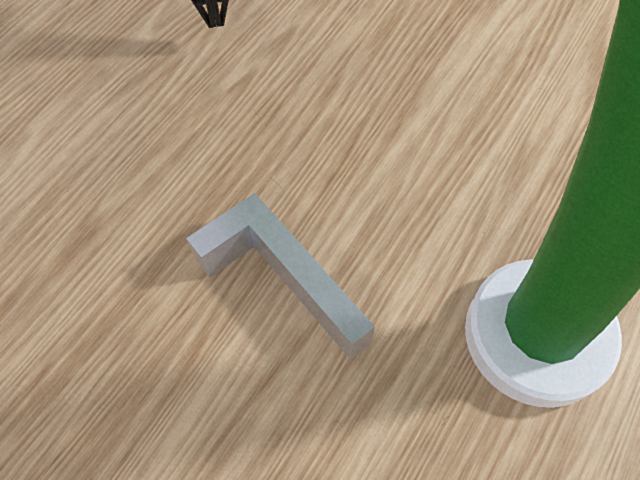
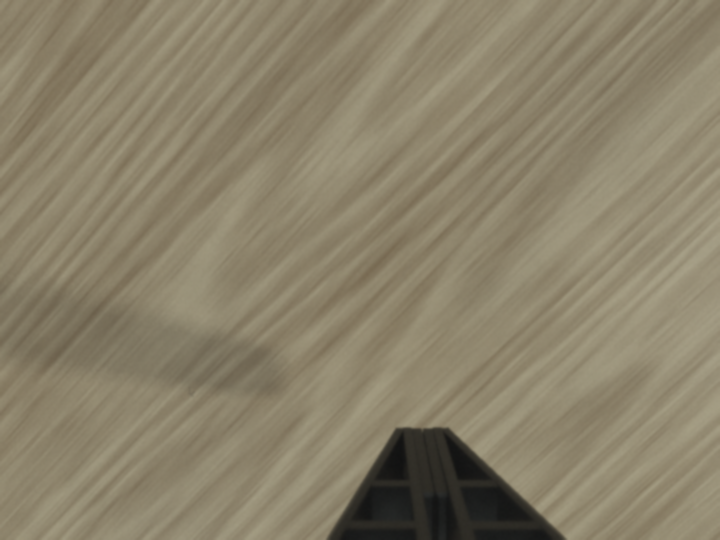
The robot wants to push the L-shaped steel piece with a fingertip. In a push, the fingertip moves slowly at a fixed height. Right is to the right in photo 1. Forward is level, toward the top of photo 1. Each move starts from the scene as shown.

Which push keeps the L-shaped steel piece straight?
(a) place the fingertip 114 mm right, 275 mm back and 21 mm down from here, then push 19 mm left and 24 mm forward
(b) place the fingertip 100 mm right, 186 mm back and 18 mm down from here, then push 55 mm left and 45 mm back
(a)
